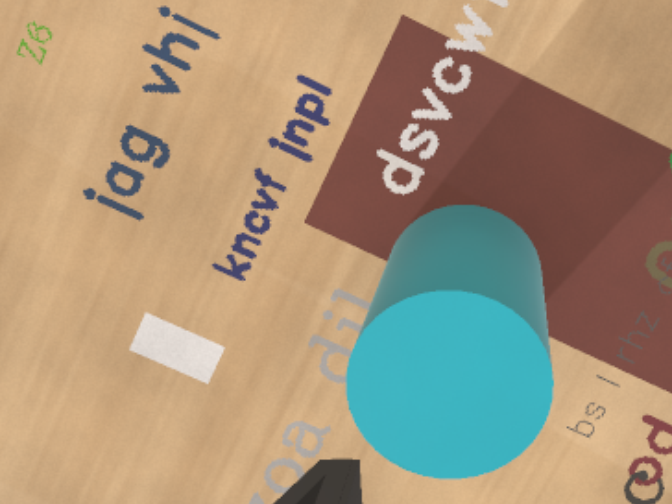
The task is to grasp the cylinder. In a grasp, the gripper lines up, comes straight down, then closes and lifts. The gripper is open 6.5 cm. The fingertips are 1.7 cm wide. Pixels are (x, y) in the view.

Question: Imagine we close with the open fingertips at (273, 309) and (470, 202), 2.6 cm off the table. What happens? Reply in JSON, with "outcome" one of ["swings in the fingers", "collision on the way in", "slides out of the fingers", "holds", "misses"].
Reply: {"outcome": "slides out of the fingers"}
